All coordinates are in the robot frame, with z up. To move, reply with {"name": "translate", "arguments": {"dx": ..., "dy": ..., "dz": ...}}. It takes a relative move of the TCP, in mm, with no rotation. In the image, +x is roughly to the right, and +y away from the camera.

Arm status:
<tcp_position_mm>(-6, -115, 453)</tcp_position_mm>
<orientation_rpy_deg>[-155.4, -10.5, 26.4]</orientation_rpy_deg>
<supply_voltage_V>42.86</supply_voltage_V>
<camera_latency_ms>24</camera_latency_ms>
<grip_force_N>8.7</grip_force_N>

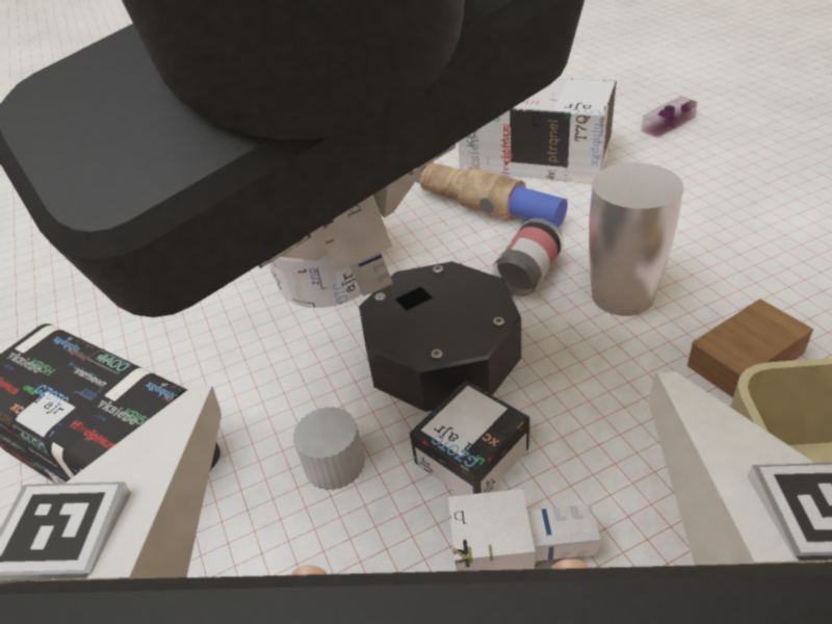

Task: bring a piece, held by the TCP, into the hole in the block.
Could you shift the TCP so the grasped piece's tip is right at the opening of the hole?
{"name": "translate", "arguments": {"dx": 13, "dy": 15, "dz": -22}}
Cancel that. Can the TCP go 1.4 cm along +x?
{"name": "translate", "arguments": {"dx": 14, "dy": 0, "dz": 0}}
